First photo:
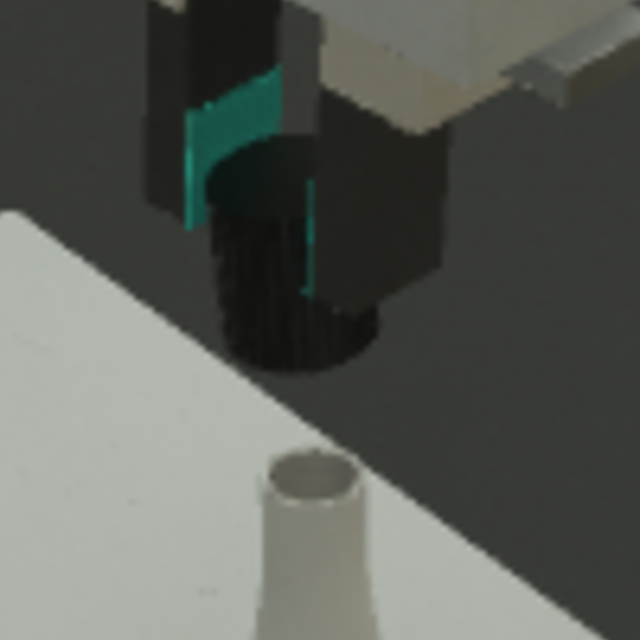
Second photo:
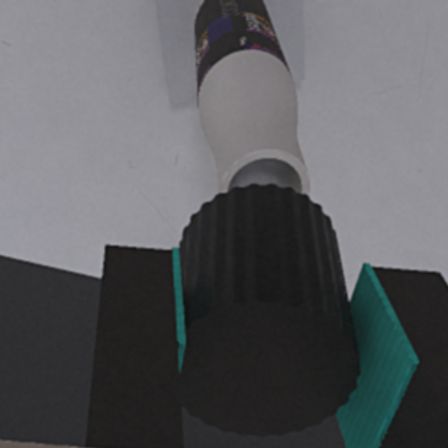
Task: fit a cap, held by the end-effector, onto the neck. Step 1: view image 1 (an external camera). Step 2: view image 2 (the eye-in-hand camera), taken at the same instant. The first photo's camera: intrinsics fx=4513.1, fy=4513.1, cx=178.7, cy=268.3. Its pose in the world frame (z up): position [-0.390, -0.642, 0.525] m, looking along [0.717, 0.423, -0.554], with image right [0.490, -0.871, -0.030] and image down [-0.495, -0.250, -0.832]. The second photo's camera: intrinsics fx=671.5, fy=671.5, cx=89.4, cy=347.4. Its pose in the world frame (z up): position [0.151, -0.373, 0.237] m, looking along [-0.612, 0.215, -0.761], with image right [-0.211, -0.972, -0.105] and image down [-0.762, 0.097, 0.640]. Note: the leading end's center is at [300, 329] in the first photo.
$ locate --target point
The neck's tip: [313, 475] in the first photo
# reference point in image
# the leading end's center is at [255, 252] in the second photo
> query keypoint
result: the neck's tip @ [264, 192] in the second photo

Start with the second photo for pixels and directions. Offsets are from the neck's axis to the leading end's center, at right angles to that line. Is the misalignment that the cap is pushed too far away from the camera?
No
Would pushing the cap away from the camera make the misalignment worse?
No
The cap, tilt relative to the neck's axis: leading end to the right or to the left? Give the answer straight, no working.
right
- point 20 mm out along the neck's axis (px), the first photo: [312, 366]
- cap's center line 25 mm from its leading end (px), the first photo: [285, 187]
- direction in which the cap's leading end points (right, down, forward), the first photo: [0.11, 0.83, 0.55]
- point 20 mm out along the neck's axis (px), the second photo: [275, 250]
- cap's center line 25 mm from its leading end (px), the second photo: [259, 365]
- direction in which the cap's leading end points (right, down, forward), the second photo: [0.16, -0.67, 0.72]
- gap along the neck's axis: 24.0 mm
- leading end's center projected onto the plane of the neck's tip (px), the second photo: [244, 181]
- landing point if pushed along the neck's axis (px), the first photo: [303, 459]
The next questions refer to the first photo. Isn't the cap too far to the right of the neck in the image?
No
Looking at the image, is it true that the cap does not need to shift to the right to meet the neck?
No
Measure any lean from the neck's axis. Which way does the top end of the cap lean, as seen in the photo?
Left
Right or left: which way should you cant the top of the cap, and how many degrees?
Right, 4 degrees
